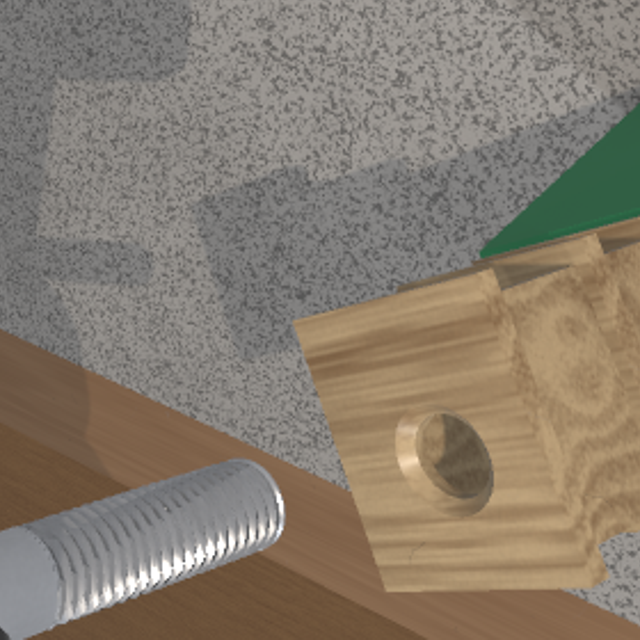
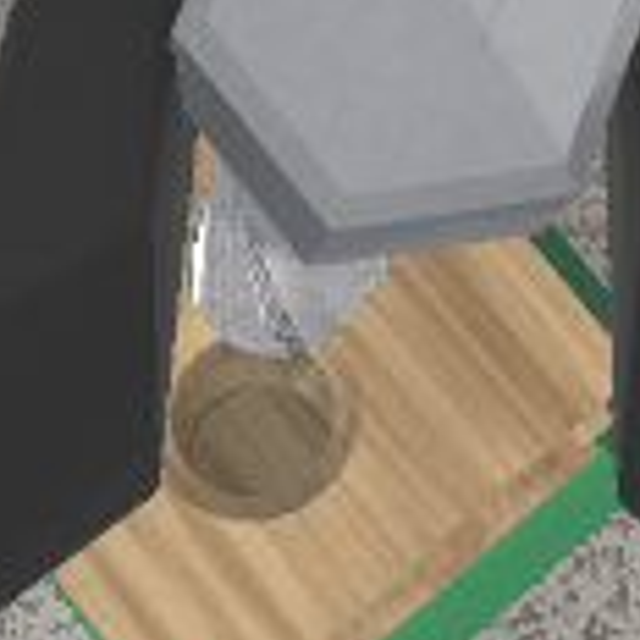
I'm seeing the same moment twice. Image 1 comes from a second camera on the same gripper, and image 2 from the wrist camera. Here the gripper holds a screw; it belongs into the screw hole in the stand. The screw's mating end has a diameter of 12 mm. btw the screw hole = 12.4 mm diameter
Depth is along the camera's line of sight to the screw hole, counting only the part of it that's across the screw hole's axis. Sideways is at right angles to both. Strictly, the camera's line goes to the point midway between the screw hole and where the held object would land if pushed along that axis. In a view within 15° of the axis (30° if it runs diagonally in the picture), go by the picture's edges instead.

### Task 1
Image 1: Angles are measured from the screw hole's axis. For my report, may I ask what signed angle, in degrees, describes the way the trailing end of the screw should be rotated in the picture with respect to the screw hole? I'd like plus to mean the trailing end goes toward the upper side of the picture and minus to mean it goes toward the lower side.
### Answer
-3°

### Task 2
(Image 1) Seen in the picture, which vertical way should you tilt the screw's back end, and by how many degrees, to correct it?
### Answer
Down, 3°

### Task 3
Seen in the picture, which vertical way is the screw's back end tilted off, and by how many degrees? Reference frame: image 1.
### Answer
Up, 3°

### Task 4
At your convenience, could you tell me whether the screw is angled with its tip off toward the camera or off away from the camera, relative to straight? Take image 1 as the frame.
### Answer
Away

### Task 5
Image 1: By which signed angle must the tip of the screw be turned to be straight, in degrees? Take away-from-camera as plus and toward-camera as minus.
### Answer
-6°

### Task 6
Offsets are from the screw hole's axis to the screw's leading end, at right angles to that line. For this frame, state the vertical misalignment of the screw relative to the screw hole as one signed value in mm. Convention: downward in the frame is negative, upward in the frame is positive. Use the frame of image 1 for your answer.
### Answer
+4.8 mm
